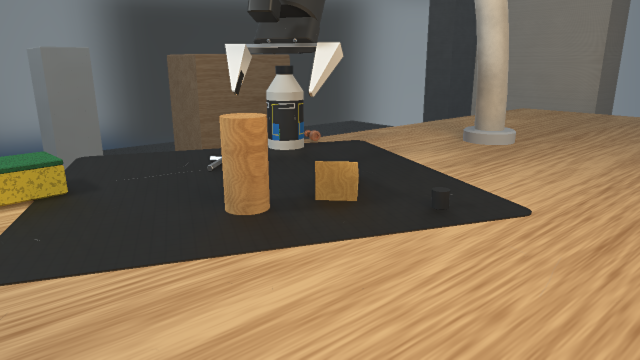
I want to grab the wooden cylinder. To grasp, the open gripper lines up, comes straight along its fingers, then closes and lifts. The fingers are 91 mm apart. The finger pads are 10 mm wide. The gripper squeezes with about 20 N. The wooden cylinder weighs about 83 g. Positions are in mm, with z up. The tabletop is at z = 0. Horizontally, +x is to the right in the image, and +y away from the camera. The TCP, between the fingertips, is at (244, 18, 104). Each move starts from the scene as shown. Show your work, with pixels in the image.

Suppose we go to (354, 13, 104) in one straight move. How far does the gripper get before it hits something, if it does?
Path of the gripper's tip: (272, 93) to (365, 93)
Height above the table: 104 mm to 104 mm
Nothing is in the way.
Answer: All the way

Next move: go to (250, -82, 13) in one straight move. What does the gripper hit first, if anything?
Path of the gripper's tip: (272, 93) to (270, 191)
Height above the table: 104 mm to 13 mm
After 93 mm, a finger hits the wooden wedge at (315, 162).
Answer: The wooden wedge

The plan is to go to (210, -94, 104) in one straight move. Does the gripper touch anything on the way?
Path of the gripper's tip: (272, 93) to (223, 102)
Height above the table: 104 mm to 104 mm
Nothing is in the way.
Answer: No

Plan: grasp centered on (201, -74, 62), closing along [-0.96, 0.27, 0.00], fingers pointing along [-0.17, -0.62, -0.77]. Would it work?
Open fingertips: (181, 141) and (263, 145)
Their height above the table: 62 mm
Way in: a finger hits the wooden cylinder at (264, 133).
Answer: No.

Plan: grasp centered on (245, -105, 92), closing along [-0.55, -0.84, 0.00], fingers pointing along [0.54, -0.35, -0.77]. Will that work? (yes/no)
Open fingertips: (223, 122) and (289, 112)
Their height above the table: 92 mm
Way in: clear.
The fingers overlap it by 4 mm from their tips.
They meet a corner or a slope.
That's too steep for friction to hold.
Answer: no

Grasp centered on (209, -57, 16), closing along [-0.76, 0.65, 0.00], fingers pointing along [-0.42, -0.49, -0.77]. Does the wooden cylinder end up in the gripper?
Open fingertips: (209, 176) and (263, 190)
Their height above the table: 16 mm
Way in: a finger hits the wooden cylinder at (266, 176).
Answer: No.
